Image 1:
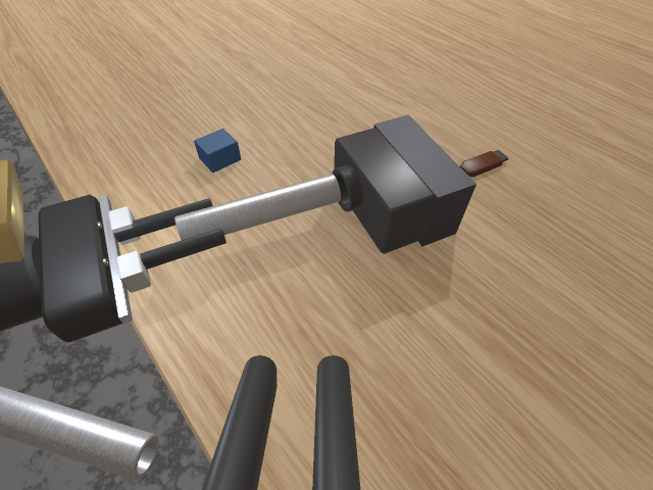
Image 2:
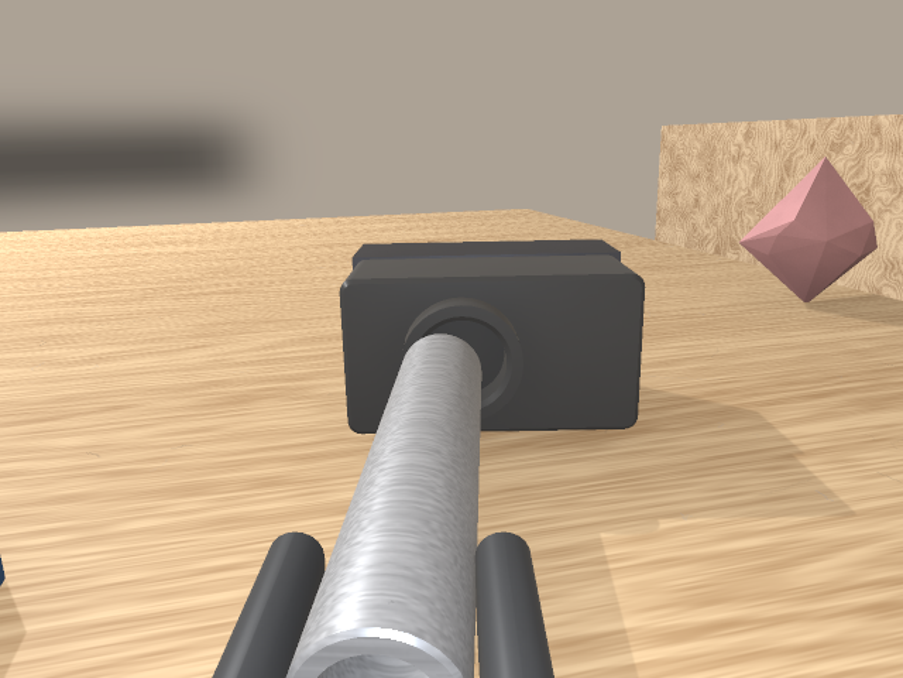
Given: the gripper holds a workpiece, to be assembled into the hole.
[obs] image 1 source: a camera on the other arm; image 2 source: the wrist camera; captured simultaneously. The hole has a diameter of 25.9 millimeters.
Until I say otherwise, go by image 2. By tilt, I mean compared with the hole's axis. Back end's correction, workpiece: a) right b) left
a

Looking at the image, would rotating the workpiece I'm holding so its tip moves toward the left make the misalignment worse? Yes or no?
No

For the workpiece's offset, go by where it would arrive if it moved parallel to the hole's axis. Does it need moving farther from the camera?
No.

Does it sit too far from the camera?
Yes.

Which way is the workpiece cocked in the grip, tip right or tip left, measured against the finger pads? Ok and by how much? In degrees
right, 3 degrees

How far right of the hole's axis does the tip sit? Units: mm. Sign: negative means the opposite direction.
-6.0

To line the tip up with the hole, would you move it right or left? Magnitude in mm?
right, 6.0 mm

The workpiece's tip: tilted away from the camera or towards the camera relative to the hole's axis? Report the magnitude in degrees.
towards, 1 degree

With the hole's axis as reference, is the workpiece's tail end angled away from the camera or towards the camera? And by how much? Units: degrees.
away, 1 degree
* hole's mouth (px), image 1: [341, 190]
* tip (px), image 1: [335, 187]
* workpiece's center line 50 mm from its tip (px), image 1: [275, 204]
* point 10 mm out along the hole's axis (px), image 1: [329, 194]
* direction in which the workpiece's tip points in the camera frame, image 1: [0.93, -0.29, 0.23]
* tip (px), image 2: [441, 372]
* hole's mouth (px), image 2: [462, 365]
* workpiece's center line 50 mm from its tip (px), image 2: [427, 447]
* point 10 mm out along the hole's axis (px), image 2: [462, 376]
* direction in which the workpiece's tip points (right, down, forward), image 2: [0.05, -0.28, 0.96]
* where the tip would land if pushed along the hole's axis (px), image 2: [441, 369]
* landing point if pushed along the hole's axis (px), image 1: [337, 187]

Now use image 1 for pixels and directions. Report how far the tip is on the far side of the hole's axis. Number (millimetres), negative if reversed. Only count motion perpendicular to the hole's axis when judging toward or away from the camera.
5.0

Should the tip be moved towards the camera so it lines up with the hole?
yes
